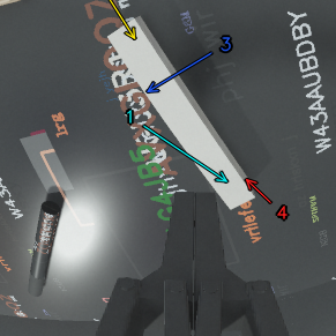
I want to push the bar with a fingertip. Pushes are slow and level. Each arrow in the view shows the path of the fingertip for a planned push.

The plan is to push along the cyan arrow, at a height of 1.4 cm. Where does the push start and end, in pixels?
From (143, 126) to (226, 181)

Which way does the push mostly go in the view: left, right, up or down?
right

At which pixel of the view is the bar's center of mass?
(187, 120)

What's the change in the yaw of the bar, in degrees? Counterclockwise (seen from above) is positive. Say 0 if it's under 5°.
9
